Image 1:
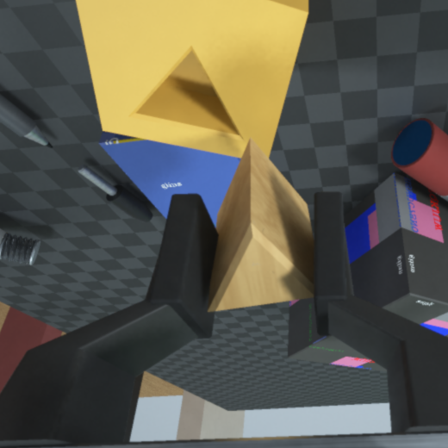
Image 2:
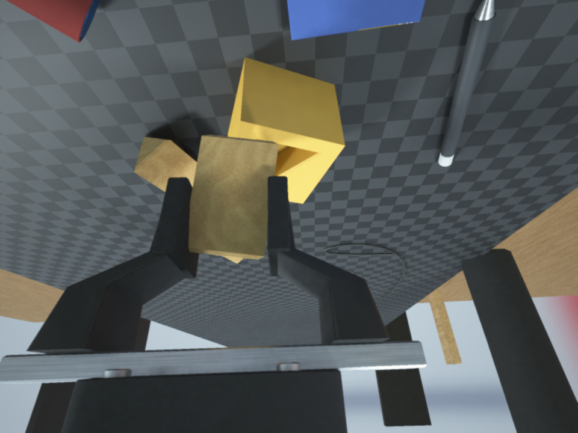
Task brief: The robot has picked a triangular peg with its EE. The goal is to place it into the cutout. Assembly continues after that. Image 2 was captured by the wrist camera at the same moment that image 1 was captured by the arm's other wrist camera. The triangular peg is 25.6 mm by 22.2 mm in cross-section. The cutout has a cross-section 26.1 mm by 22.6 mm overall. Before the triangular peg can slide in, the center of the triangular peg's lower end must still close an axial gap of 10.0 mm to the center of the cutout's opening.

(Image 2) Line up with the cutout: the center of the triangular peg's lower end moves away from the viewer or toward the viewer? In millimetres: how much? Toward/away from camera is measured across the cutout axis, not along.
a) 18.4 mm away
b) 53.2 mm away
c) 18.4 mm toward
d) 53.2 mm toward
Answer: a
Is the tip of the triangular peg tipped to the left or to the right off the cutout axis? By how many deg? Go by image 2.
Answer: right, 7°
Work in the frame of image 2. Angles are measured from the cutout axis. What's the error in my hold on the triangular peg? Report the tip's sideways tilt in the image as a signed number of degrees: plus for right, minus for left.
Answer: 7°
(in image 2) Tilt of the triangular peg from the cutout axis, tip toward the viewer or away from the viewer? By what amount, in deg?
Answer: toward, 20°
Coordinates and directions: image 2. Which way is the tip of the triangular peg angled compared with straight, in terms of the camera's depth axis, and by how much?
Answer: Toward the camera, 20°
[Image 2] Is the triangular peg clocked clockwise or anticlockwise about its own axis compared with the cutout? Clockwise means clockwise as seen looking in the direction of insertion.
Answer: anticlockwise
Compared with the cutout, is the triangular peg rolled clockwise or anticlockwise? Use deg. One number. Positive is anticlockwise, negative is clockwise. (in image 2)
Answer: 18
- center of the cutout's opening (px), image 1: (189, 105)
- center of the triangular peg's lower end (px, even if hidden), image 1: (258, 184)
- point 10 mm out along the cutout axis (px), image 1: (183, 134)
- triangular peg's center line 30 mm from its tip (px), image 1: (261, 254)
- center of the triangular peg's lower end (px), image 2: (243, 145)
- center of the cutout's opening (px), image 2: (284, 159)
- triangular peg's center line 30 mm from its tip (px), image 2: (231, 228)
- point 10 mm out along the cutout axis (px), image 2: (284, 177)
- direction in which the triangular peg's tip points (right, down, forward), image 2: [0.11, -0.98, 0.17]
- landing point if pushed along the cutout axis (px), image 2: (245, 125)
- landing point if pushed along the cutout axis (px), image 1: (261, 157)
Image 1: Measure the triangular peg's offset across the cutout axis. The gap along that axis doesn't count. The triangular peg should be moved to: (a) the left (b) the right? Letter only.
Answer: a
